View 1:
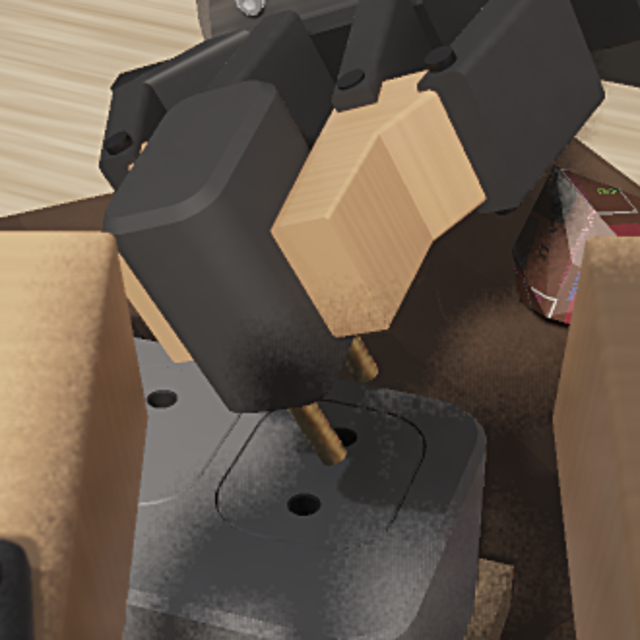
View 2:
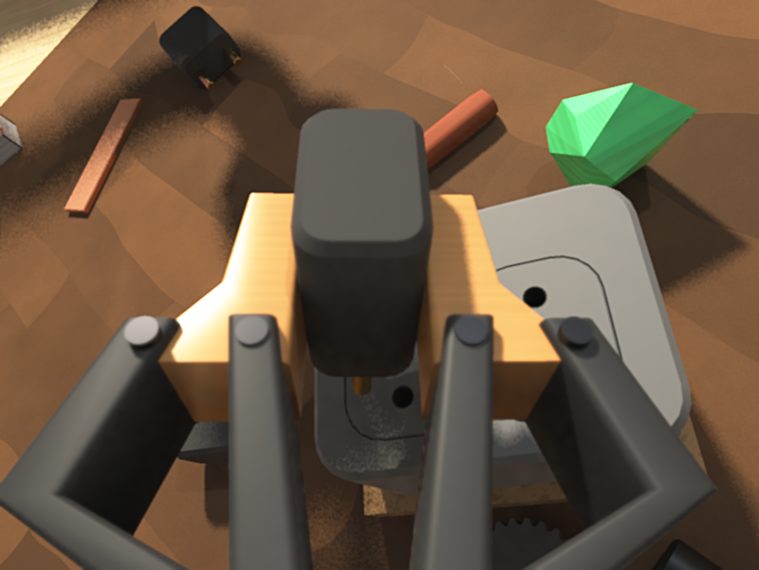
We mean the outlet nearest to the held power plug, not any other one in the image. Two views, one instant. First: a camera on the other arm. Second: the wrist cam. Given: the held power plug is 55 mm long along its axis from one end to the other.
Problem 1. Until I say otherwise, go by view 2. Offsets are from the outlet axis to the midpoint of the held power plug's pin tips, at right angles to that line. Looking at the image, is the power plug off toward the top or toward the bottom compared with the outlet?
It's off toward the bottom of the image.
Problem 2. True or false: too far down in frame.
True
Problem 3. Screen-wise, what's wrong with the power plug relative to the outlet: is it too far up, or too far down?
It's too far down on the screen.
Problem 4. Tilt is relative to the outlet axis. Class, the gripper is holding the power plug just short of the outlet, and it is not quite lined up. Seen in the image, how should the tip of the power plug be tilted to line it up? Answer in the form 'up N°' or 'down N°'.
up 11°
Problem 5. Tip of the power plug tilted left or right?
Left
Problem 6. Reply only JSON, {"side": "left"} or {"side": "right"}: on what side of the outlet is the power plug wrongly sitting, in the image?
{"side": "left"}
